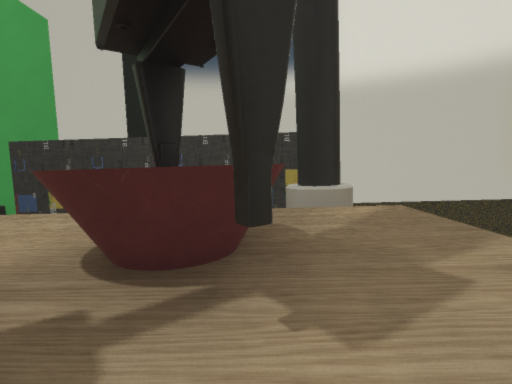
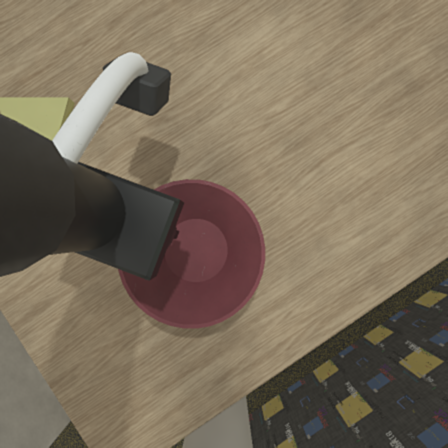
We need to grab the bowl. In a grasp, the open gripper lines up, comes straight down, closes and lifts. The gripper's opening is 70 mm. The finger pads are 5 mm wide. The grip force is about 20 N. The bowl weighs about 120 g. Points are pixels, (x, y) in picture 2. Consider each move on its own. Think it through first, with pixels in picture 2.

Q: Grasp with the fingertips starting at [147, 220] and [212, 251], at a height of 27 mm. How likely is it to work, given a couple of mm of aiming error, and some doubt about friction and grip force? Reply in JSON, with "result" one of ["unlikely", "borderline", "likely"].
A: Way in: a finger hits the bowl at [135, 212].
Answer: {"result": "unlikely"}

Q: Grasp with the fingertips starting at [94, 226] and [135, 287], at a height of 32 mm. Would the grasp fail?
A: Way in: a finger hits the bowl at [132, 293].
Answer: Yes.
